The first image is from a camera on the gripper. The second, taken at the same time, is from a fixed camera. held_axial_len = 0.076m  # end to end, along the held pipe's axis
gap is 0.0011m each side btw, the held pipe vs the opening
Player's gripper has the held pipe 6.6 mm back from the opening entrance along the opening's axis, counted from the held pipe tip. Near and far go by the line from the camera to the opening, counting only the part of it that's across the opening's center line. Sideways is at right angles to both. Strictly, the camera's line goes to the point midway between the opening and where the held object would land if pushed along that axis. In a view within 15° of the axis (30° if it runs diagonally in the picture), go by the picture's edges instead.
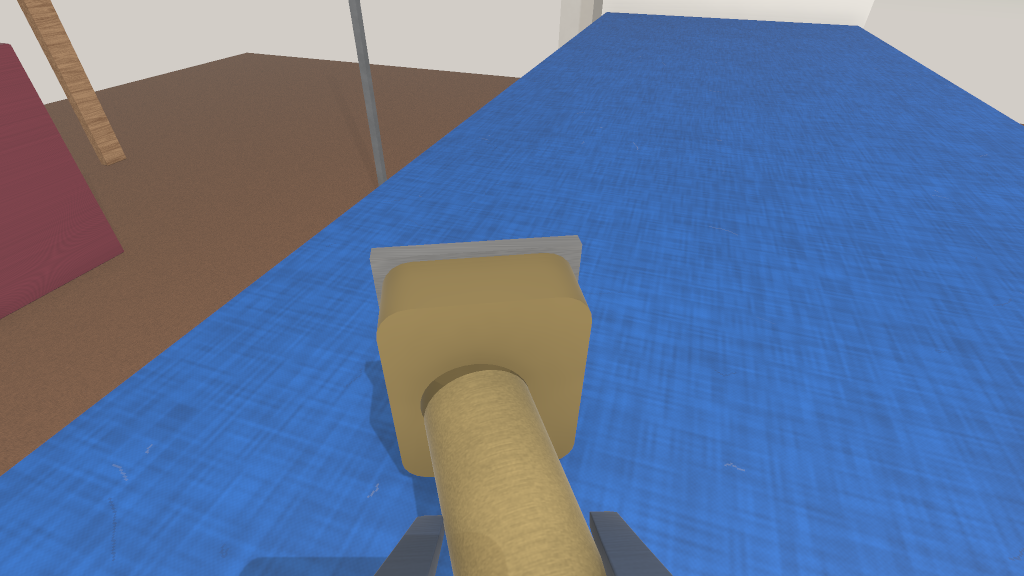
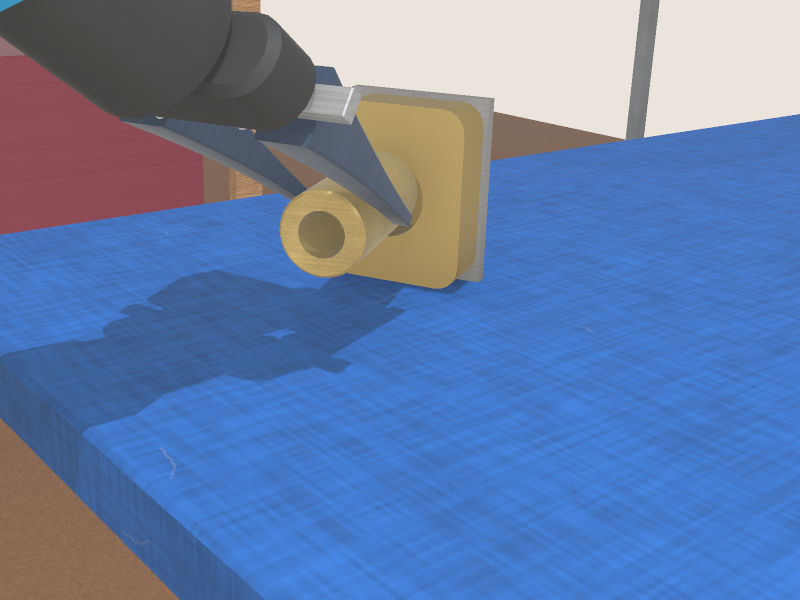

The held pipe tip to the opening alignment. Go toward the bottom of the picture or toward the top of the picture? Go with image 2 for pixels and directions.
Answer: Down
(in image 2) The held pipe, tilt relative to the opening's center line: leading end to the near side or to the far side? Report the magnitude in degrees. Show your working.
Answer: If it were straight, the held pipe would be seen about 28° from end-on
It's seen about 21° from end-on
Its rear end leans 28 - 21 = 7° to the near side, so its leading end points to the far side
Answer: 7° to the far side
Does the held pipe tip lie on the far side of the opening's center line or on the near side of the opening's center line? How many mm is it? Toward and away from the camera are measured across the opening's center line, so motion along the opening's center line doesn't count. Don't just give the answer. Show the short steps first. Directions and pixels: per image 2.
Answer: Image 2: leading end at (380, 189), opening at (385, 197)
Image 1: leading end at (478, 409), opening at (476, 403)
Let g be the gap along the axis, d the offset away from image 2's camera, and s the offset downward in image 2
s ≈ -3.8 mm
In image 2 it looks 0.7 mm out along the axis: 0.47 g + 0.88 d + 0.01 s = 0.7
In image 1 it looks 2.0 mm out along the axis: 0.76 g + 0.31 d + 0.57 s = 2.0
Solving: g = 6.6 mm, d = -2.7 mm
Answer: 2.7 mm to the near side
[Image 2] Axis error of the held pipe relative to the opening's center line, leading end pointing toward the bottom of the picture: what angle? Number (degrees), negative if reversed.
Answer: -4
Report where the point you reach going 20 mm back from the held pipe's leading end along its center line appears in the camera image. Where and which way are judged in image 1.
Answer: (495, 464)
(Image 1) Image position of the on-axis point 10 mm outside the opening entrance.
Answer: (478, 428)
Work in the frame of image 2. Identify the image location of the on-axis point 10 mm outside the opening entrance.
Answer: (375, 201)
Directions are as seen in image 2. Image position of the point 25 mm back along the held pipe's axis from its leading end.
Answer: (362, 203)
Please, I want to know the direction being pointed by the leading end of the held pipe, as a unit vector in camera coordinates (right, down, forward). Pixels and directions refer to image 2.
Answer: [0.27, -0.31, 0.91]
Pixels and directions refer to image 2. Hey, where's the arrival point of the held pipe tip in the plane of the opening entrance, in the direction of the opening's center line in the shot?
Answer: (386, 186)
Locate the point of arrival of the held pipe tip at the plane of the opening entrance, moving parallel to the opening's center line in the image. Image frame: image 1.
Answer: (476, 393)
